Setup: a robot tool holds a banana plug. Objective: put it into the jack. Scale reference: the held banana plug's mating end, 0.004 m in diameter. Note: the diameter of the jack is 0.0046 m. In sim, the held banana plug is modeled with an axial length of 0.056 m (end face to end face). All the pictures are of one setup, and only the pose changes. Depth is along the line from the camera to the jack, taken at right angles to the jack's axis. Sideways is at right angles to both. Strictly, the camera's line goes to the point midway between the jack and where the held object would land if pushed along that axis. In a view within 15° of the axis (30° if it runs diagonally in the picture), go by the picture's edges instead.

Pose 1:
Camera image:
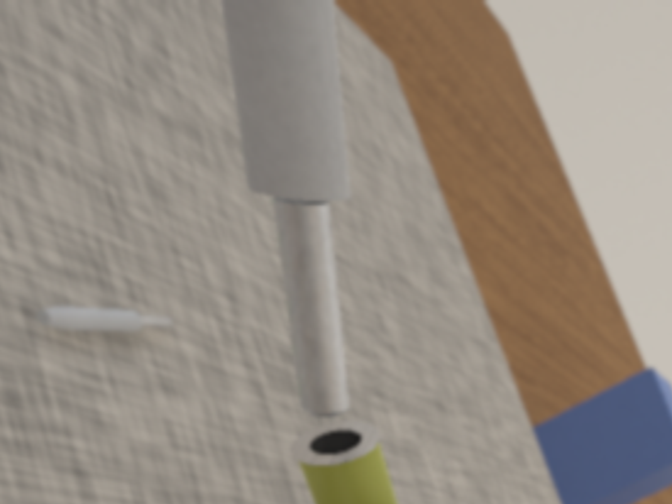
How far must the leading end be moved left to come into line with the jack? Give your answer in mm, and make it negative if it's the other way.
0.0
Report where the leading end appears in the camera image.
(325, 411)

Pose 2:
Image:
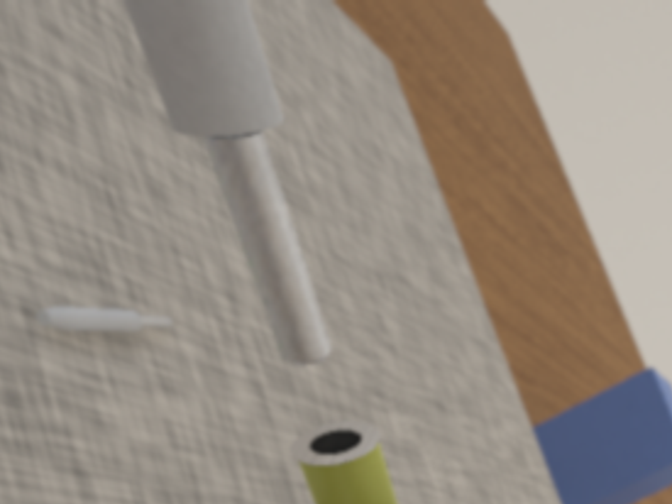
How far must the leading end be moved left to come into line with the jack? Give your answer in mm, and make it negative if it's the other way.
0.2
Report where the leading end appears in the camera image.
(309, 357)

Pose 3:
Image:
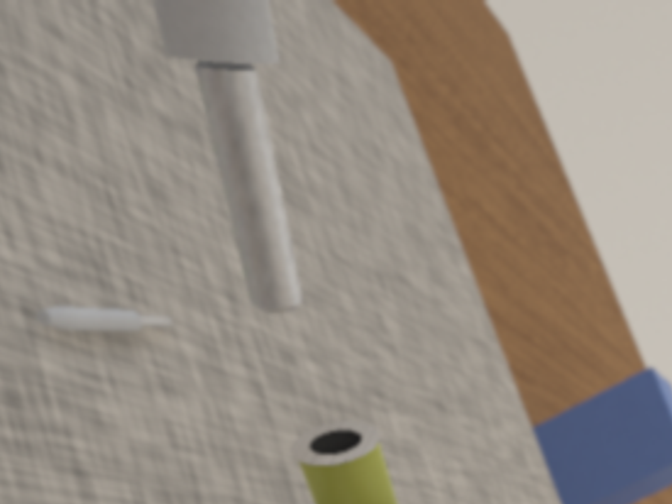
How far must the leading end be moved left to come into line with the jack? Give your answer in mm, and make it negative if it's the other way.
-0.8
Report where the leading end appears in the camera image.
(278, 308)

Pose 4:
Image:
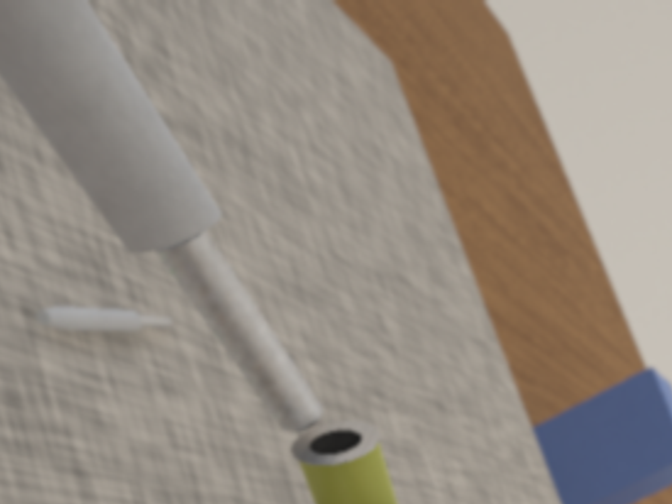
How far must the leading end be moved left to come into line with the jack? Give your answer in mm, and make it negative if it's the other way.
-1.9
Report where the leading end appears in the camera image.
(305, 422)

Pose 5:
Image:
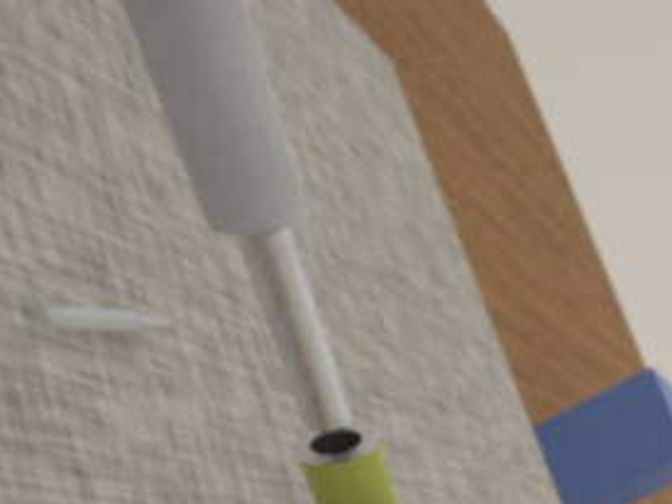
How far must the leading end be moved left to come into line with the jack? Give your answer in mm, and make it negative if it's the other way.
0.0
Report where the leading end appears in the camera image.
(330, 426)

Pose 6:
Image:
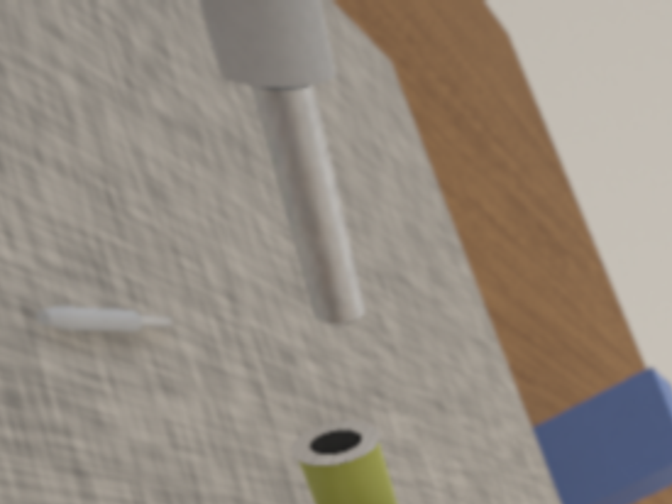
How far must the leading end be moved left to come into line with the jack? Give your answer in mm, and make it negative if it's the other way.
3.5
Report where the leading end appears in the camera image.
(341, 318)

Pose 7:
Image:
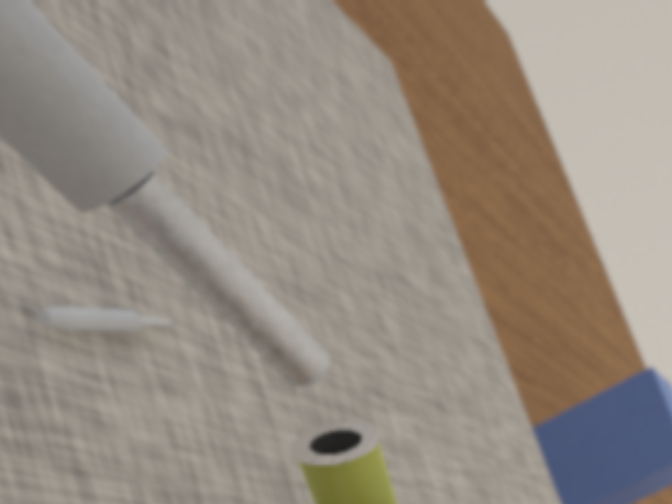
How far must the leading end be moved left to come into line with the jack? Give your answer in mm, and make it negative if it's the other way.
0.2
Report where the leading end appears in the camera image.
(315, 375)

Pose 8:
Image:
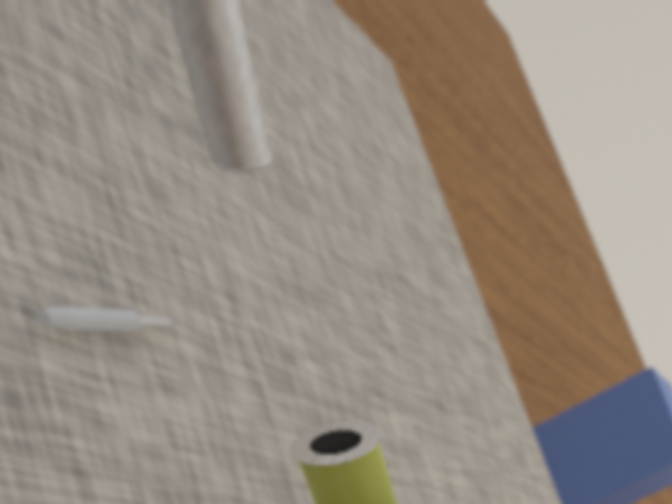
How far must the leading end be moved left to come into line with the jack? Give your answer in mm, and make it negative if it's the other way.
0.1
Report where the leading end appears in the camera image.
(242, 165)
